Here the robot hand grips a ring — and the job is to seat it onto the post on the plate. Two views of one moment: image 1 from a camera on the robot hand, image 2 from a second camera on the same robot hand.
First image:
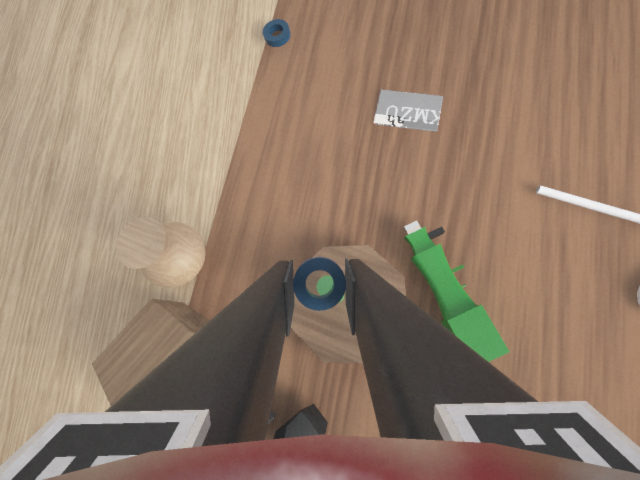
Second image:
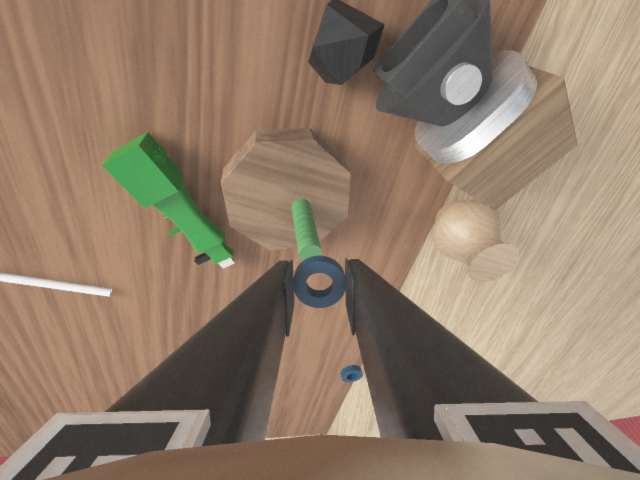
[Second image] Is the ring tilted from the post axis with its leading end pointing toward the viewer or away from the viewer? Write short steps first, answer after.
If it were straight, the ring would be seen about 46° from end-on
It's seen about 28° from end-on
Its back end leans 46 - 28 = 18° toward the viewer, so its leading end points away from the viewer
=> away
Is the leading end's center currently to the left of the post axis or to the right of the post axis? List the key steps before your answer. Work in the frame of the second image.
Leading end at (319, 278), post at (310, 253)
Gap along the axis ≈ 13.5 mm
Pushed straight on, it lands at (314, 253)
Its miss has a component of 3.8 px to the right
Scale that way ≈ 2.57 px/mm
Offset = 3.8 / 2.57 = 1.5 mm
=> right
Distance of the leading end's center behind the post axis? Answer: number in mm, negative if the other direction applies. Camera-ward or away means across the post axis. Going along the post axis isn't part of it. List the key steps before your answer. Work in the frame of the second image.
Leading end at (319, 278), post at (310, 253)
Gap along the axis ≈ 13.5 mm
Pushed straight on, it lands at (314, 253)
Its miss has a component of 0.7 px away from the viewer
Scale that way ≈ 1.93 px/mm
Offset = 0.7 / 1.93 = 0.4 mm
=> 0.4
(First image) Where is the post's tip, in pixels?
(327, 286)
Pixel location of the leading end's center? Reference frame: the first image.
(319, 281)
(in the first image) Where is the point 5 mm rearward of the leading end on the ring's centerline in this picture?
(319, 284)
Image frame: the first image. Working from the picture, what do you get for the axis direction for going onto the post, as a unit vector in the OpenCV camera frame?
[0.13, 0.25, 0.96]
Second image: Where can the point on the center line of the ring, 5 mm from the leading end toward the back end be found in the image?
(319, 285)
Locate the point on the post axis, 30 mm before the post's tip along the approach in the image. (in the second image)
(322, 315)
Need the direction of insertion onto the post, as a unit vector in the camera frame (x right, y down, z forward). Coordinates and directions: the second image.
[-0.15, -0.62, 0.77]
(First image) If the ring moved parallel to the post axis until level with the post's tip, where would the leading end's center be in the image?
(323, 286)
